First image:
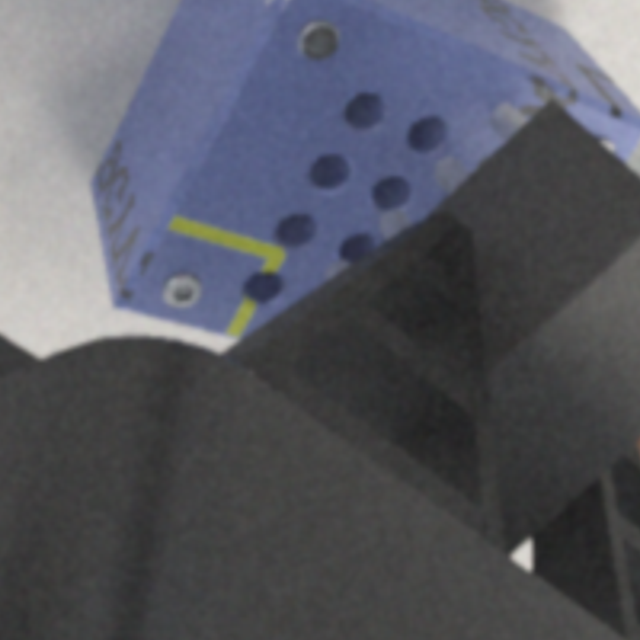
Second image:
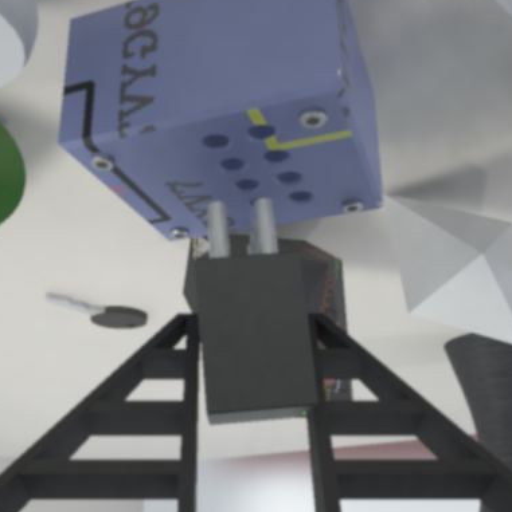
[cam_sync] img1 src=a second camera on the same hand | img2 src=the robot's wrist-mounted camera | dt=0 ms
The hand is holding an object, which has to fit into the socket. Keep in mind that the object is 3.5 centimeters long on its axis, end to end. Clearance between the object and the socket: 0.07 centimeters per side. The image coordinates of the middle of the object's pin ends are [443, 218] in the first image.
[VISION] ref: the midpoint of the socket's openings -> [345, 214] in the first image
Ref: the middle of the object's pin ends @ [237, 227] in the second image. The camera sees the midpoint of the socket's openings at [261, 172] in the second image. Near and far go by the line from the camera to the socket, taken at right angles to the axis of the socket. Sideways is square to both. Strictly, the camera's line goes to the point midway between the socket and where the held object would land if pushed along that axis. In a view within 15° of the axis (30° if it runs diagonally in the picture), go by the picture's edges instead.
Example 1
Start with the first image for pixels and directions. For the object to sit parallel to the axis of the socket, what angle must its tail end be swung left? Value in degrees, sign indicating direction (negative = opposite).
3
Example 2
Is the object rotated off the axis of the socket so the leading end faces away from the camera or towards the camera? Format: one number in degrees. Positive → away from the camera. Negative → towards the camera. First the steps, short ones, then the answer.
If it were straight, the object would be seen about 38° from end-on
It's seen about 32° from end-on
Its tail end leans 38 - 32 = 6° towards the camera, so its leading end points away from the camera
So: 6
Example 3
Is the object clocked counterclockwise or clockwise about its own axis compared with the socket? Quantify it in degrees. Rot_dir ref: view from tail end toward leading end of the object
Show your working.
Across its leading end, its midline runs from [354, 302] to [534, 134]
Matched to the socket, that would run from [388, 321] to [501, 111]
So it's rolled about 21° clockwise
So: 21 degrees clockwise
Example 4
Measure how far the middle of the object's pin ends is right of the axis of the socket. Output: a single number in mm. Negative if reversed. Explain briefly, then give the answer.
Leading end at [443, 218], socket at [345, 214]
Gap along the axis ≈ 6.9 mm
Pushed straight in, it lands at [424, 185]
Its miss has a component of 83.7 px right
Scale that way ≈ 9.02 px/mm
Offset = 83.7 / 9.02 = 9.3 mm
So: 9.3
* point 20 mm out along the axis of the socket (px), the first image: [396, 323]
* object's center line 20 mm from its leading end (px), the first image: [512, 310]
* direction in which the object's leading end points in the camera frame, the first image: [-0.32, -0.43, 0.84]
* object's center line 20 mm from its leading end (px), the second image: [247, 331]
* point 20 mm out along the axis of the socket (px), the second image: [263, 276]
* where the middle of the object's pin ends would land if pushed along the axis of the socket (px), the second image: [237, 194]
